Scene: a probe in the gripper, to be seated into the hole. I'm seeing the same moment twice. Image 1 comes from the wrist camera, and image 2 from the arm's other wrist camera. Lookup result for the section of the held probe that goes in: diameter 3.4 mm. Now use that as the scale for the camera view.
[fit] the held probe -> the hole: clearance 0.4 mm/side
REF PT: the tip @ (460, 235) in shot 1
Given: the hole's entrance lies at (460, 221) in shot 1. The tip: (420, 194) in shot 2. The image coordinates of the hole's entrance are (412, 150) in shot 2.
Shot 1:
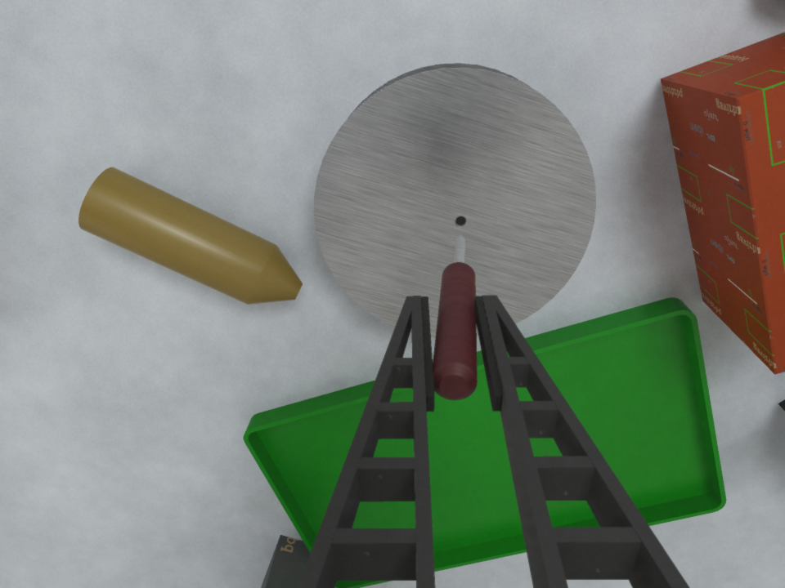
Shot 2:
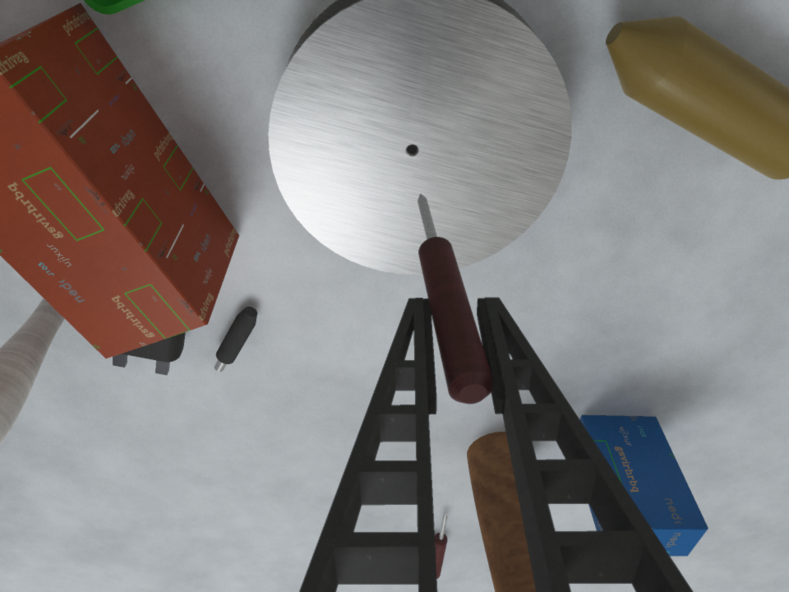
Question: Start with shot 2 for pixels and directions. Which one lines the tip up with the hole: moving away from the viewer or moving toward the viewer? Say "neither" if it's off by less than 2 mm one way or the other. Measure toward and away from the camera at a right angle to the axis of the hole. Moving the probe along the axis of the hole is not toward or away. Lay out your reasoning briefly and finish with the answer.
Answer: Shot 2: tip at (420, 194), hole at (412, 150)
Shot 1: tip at (460, 235), hole at (460, 221)
Let g be the gap along the axis, d the offset away from shot 2's camera, and s the offset to the right in shot 2
s ≈ 1.5 mm
In shot 2 it looks 15.1 mm out along the axis: 0.42 g + 0.91 d - 0.01 s = 15.1
In shot 1 it looks 5.0 mm out along the axis: 0.33 g - 0.94 d - 0.1 s = 5.0
Solving: g = 27.2 mm, d = 4.1 mm
=> Toward

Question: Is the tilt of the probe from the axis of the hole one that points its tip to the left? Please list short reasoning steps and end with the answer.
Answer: Tip at (420, 194)
50 mm back along its center line: (442, 277)
If it were straight, that would be at (429, 280)
The difference has a component of 12.8 px to the right
At about 3.54 px/mm, that's 12.8 / 3.54 = 3.6 mm
Its tail end leans asin(3.6 / 50) = 4° that way, so its tip points to the left
=> Yes

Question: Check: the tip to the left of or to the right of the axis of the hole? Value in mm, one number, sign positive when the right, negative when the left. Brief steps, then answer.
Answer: Tip at (420, 194), hole at (412, 150)
Gap along the axis ≈ 27.3 mm
Pushed straight in, it lands at (416, 159)
Its miss has a component of 3.8 px to the right
Scale that way ≈ 2.59 px/mm
Offset = 3.8 / 2.59 = 1.5 mm
=> 1.5
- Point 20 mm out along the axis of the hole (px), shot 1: (463, 238)
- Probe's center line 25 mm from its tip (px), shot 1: (459, 262)
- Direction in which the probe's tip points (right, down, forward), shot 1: [0.11, -0.44, 0.89]
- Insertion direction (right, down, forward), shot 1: [0.04, -0.43, 0.90]
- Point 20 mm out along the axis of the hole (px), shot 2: (414, 174)
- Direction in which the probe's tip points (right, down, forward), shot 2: [-0.10, -0.61, 0.79]
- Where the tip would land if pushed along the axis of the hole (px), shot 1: (456, 212)
